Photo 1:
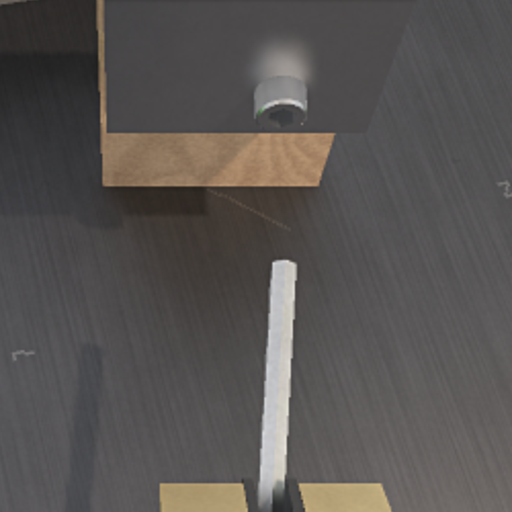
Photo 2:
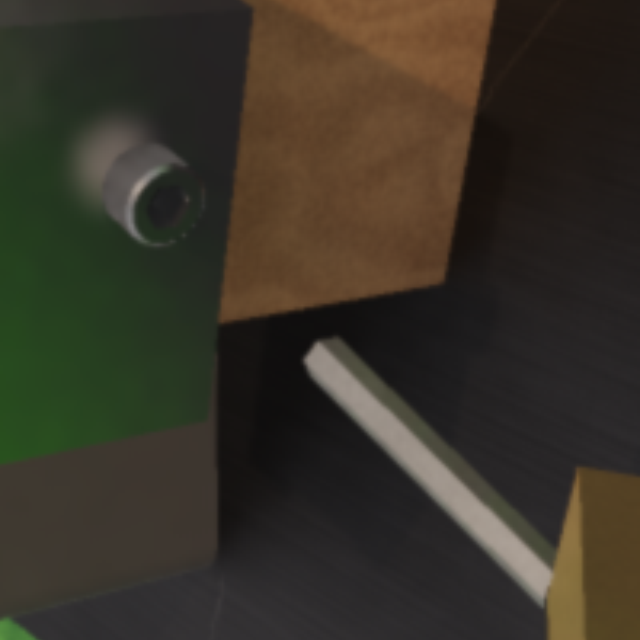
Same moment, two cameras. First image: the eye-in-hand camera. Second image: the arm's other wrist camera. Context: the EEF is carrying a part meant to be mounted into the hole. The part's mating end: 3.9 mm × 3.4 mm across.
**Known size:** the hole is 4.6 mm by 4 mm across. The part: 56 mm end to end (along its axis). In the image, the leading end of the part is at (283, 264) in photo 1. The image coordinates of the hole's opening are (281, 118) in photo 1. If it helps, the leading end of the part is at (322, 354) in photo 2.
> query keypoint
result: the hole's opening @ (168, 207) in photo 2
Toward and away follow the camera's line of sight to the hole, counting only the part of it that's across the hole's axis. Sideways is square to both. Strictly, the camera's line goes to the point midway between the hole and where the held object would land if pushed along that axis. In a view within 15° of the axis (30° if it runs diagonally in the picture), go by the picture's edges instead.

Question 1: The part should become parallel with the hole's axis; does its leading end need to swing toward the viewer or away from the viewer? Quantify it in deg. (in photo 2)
6° away
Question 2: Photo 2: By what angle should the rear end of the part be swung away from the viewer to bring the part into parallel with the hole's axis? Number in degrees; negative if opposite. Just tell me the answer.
-6
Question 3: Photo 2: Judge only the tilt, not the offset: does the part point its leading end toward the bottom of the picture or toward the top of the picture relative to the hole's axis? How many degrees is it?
3° up
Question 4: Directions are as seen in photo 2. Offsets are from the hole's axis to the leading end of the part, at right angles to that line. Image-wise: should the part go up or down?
Up
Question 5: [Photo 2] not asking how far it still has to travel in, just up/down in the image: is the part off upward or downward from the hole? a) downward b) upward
a
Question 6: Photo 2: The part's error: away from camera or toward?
Away from the camera.
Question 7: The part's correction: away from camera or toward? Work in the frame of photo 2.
Toward the camera.
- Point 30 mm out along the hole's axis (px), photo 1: (292, 294)
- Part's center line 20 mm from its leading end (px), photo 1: (276, 394)
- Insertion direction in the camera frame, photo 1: [0.00, -0.95, 0.32]
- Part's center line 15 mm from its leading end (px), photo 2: (431, 462)
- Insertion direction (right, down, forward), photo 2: [-0.60, -0.56, 0.57]
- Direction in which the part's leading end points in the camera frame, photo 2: [-0.61, -0.63, 0.49]
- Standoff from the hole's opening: 25.2 mm
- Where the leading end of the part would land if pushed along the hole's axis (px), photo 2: (167, 217)
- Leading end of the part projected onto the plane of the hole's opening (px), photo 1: (274, 118)
